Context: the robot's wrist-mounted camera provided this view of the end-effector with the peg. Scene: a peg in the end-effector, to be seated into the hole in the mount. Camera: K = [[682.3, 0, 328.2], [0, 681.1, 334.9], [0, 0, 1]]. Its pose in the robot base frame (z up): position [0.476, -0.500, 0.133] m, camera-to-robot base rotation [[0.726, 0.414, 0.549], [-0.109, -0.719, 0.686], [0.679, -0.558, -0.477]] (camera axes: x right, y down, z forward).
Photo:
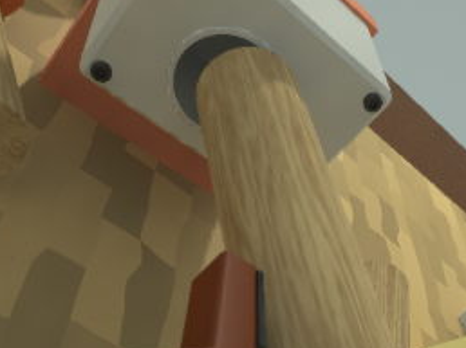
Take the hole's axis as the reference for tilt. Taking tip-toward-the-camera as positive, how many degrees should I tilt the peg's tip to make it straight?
-5 degrees
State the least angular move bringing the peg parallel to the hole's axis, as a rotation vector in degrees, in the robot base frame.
[1, 0, -8]
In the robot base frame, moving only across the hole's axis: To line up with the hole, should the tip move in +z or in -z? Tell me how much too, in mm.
2.5 mm -z
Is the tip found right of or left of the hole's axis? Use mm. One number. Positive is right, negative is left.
5.9
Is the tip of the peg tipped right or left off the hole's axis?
left
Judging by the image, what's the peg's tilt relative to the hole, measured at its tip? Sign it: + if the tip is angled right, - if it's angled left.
-7°
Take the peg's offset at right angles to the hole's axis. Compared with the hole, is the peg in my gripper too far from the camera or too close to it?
It's too far from the camera.
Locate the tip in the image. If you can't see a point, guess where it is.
(247, 95)
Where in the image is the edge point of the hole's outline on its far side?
(228, 133)
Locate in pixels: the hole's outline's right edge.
(278, 87)
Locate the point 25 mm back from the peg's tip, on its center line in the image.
(262, 148)
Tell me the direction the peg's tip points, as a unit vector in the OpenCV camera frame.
[-0.23, -0.76, 0.61]
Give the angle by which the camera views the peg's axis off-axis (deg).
32
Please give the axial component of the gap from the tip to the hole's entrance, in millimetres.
2.3
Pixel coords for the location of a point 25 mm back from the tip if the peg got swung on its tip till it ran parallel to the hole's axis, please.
(250, 141)
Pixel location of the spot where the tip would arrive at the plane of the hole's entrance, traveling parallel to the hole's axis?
(247, 92)
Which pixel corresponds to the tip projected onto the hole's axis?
(226, 90)
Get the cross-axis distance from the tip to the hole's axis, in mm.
6.1
